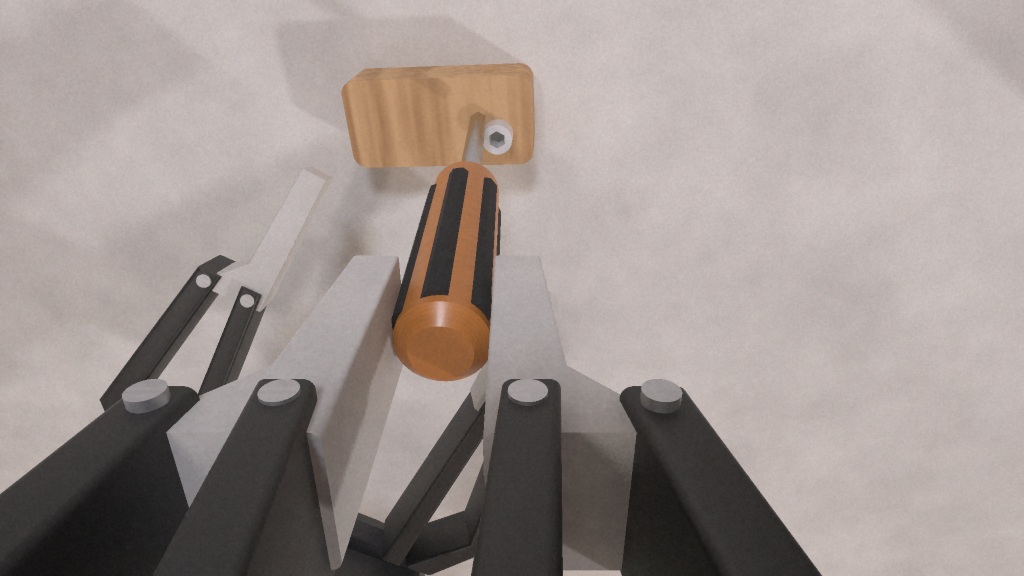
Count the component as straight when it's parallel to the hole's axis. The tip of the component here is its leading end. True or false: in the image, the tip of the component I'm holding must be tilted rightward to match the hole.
True

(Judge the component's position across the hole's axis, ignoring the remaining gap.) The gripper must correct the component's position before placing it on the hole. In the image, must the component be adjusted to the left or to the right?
To the right

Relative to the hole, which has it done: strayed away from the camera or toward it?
toward

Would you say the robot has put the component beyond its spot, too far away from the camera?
No

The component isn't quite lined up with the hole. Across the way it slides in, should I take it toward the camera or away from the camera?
away
